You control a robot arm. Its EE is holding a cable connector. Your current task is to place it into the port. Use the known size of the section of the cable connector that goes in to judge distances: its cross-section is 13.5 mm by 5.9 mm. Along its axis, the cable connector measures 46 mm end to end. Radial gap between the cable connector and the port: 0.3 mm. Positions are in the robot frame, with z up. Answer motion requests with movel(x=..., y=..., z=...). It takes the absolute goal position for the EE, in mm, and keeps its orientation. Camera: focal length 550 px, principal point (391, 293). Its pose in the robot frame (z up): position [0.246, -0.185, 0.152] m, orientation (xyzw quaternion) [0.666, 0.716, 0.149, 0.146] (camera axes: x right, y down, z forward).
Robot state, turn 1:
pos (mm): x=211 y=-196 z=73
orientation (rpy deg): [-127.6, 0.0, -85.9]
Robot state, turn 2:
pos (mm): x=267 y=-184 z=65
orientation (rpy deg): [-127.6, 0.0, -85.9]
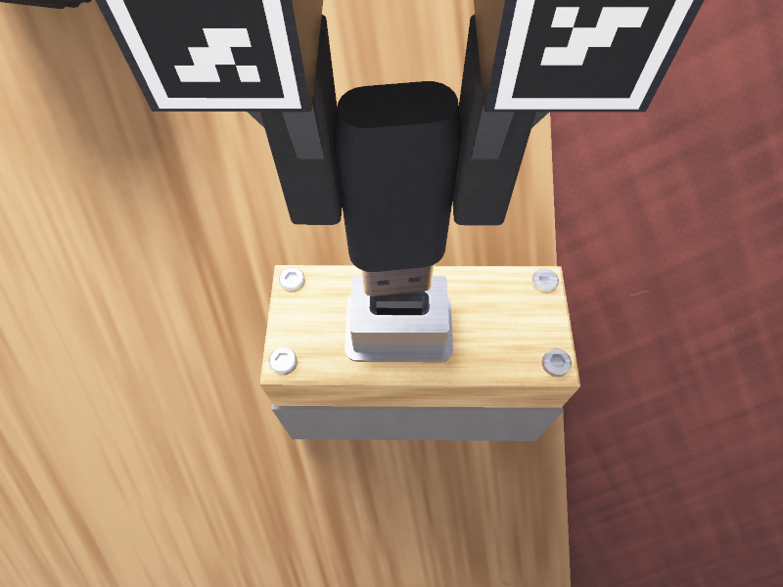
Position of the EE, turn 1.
x=211 y=-196 z=73

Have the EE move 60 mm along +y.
movel(x=267, y=-124, z=65)

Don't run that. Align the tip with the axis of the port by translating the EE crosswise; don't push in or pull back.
movel(x=264, y=-184, z=61)
